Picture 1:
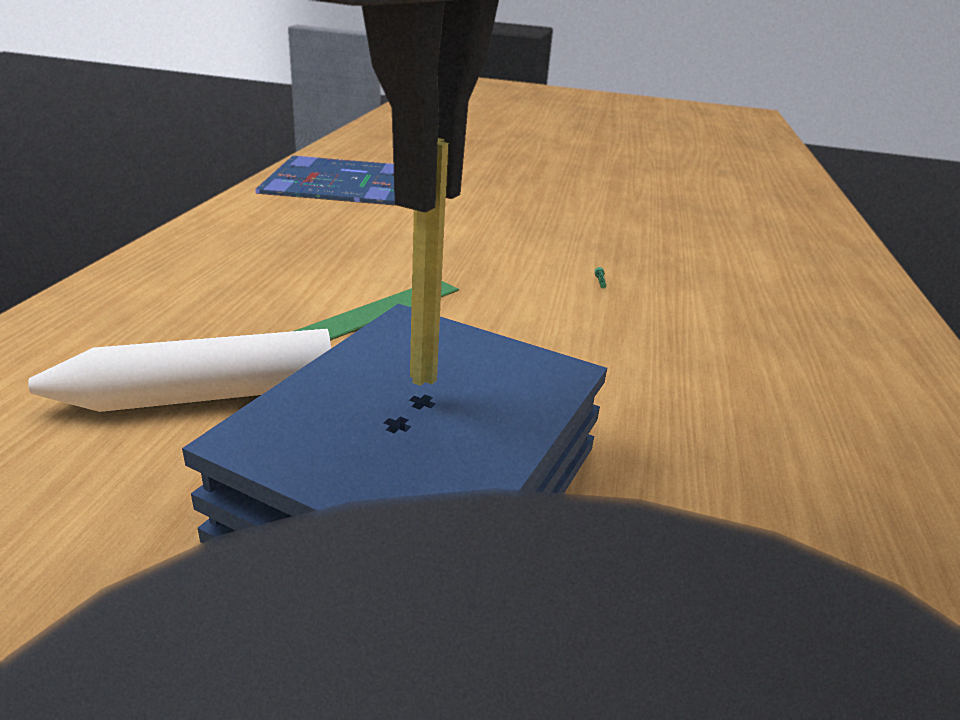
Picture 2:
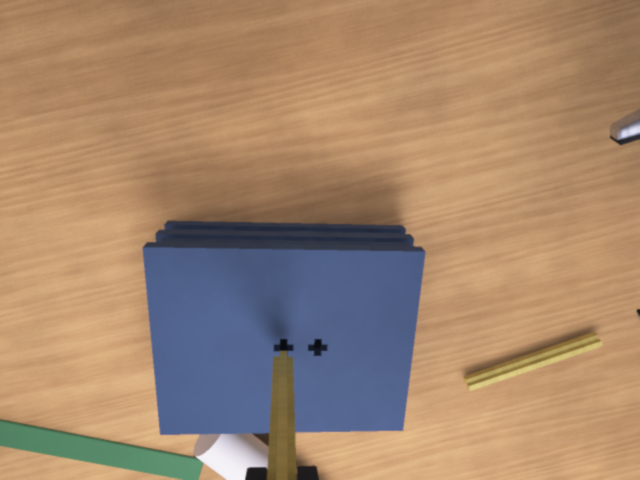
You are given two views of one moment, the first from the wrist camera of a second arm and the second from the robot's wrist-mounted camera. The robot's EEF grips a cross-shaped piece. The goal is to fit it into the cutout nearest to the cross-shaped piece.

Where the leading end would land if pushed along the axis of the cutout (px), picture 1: (422, 401)
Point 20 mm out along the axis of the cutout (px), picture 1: (423, 352)
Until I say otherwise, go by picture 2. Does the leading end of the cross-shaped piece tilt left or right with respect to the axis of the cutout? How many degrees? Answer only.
Left, 0.3 degrees
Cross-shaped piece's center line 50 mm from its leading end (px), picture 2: (282, 447)
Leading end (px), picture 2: (283, 359)
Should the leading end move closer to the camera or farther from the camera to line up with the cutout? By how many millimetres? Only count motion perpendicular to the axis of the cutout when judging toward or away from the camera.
Farther, 0.1 mm
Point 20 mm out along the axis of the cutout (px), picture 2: (283, 374)
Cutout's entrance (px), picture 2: (283, 347)
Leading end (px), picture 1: (423, 378)
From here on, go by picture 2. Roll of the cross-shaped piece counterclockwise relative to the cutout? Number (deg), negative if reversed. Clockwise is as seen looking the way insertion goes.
0.0
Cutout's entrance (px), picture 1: (422, 401)
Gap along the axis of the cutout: 9.6 mm
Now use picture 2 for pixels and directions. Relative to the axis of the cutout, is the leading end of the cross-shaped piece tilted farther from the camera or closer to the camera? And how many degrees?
Farther, 0.4 degrees
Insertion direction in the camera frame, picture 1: [-0.07, 0.85, 0.51]
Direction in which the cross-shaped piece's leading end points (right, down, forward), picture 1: [-0.07, 0.85, 0.52]
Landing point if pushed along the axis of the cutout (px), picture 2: (283, 347)
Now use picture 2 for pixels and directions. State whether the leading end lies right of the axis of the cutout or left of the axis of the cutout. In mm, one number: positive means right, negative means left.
-0.1
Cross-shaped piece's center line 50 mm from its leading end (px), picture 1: (428, 239)
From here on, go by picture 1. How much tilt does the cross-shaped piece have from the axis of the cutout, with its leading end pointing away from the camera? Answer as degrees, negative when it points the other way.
0.5
